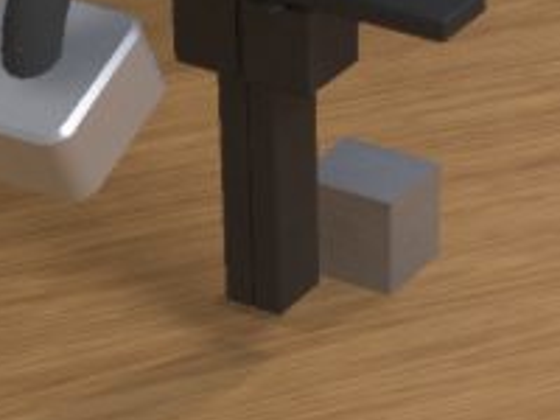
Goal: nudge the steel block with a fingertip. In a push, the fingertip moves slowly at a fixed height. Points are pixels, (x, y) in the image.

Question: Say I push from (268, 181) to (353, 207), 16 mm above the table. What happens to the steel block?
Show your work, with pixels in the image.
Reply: In the image, it goes mostly right.
The center of mass is at (368, 215).
The push's line passes through the center of mass.
Pushing right, through the center of mass, slides it with almost no turn.
Answer: It slides along with almost no turn.
